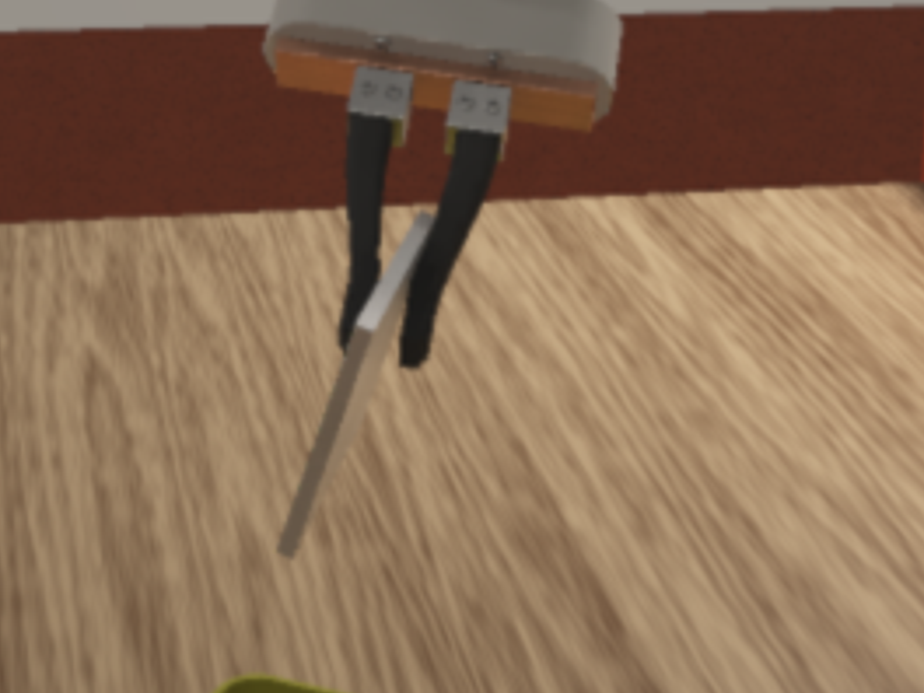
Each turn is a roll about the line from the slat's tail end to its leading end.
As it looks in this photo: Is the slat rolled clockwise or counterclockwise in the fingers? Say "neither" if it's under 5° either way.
Clockwise

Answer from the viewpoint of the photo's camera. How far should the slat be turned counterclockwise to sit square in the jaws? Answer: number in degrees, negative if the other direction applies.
11.9

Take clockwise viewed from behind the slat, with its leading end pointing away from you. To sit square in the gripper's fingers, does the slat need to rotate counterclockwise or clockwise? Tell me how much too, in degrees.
Clockwise, 11.9°
